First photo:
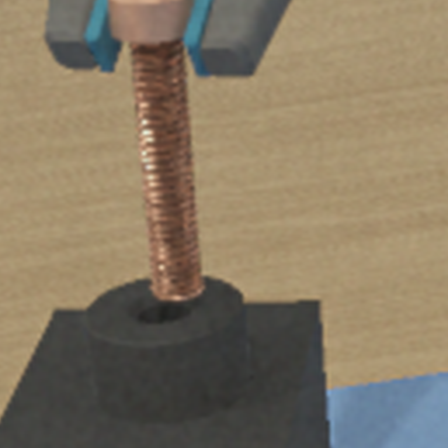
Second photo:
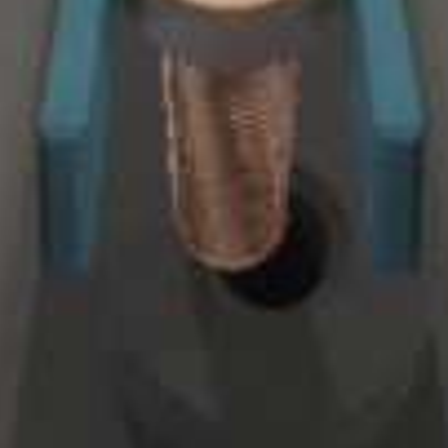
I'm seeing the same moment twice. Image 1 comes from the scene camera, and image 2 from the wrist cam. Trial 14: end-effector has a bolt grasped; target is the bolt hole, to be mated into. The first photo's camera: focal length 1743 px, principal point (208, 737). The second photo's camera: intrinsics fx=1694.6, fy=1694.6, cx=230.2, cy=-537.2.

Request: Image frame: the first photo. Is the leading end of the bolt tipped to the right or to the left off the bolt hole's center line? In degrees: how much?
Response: 2° left

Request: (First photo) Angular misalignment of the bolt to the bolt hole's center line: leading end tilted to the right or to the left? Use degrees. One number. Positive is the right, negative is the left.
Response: -2

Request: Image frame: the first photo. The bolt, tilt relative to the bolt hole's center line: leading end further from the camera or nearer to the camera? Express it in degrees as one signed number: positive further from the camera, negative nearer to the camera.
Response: 1

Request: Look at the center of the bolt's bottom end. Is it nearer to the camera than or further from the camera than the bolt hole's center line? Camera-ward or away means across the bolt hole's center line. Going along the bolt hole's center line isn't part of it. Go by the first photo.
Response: Nearer

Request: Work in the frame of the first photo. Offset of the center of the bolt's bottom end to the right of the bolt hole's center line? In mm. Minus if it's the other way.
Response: 3

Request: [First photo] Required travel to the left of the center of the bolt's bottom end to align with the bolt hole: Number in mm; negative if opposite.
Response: 3
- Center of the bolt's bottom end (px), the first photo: (177, 290)
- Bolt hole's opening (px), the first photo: (163, 307)
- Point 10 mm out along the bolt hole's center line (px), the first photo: (155, 245)
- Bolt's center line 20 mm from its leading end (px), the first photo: (166, 162)
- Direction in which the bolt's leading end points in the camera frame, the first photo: [0.07, 0.77, 0.63]
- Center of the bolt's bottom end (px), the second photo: (230, 212)
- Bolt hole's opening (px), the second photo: (272, 240)
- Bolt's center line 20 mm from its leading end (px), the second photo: (230, 99)
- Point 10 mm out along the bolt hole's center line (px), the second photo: (281, 190)
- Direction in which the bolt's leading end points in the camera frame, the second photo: [0.00, 0.68, 0.74]
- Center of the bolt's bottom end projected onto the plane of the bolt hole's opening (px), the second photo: (228, 227)
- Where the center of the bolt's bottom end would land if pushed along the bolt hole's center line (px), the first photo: (180, 310)
